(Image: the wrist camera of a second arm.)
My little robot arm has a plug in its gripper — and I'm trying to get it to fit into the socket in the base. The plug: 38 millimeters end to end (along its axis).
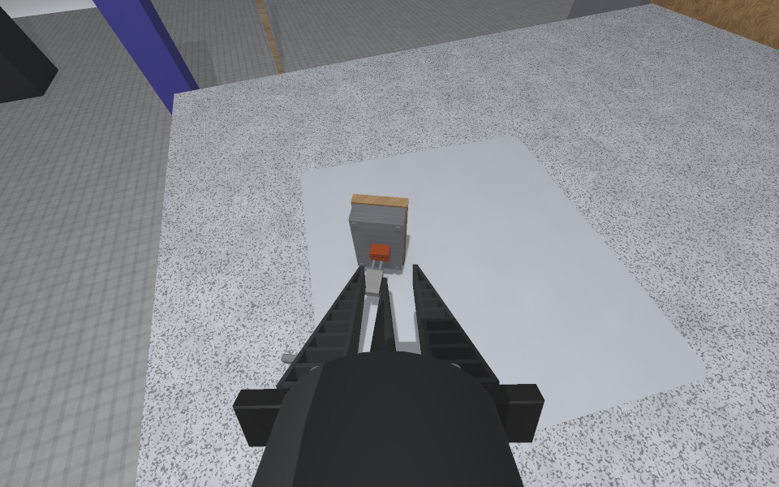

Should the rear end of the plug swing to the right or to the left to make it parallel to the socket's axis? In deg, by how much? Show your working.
Tip at [377, 261]
30 mm back along its center line: [372, 286]
If it were straight, that would be at [373, 286]
The difference has a component of 1.1 px to the left
At about 0.98 px/mm, that's 1.1 / 0.98 = 1.1 mm
Its rear end leans asin(1.1 / 30) = 2° that way, so its tip points to the right
Answer: right, 2 deg

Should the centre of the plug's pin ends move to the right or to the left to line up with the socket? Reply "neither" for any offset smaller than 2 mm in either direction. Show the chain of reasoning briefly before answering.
Tip at [377, 261], socket at [379, 257]
Gap along the axis ≈ 8.4 mm
Pushed straight in, it lands at [378, 254]
Its miss has a component of 0.9 px to the left
Scale that way ≈ 0.91 px/mm
Offset = 0.9 / 0.91 = 1.0 mm
Answer: neither

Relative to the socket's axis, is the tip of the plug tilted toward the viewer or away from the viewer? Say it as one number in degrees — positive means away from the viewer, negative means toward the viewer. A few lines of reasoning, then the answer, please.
If it were straight, the plug would be seen about 60° from end-on
It's seen about 61° from end-on
Its rear end leans 61 - 60 = 1° away from the viewer, so its tip points toward the viewer
Answer: -1
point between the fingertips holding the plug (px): [373, 277]
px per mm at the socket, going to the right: 0.9
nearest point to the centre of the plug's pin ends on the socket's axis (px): [378, 264]
